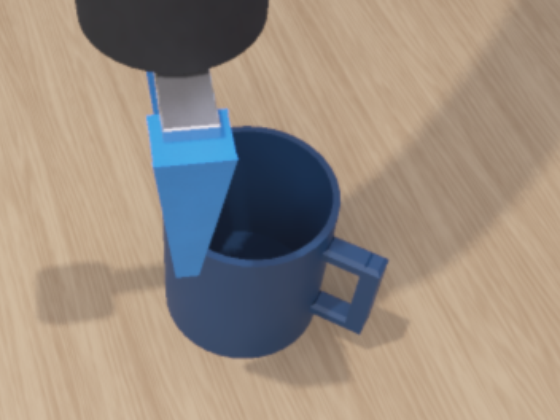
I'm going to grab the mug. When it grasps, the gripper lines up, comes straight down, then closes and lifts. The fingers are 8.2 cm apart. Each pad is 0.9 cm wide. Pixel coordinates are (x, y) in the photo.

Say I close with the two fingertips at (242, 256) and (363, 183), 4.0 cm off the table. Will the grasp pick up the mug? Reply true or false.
true
